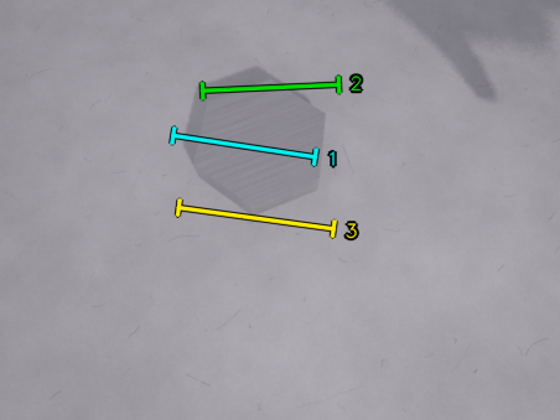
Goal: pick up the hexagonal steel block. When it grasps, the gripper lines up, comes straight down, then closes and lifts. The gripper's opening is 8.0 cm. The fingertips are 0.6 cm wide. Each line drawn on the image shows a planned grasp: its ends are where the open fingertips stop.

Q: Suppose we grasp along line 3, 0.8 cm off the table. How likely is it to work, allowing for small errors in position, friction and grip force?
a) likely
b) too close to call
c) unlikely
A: c
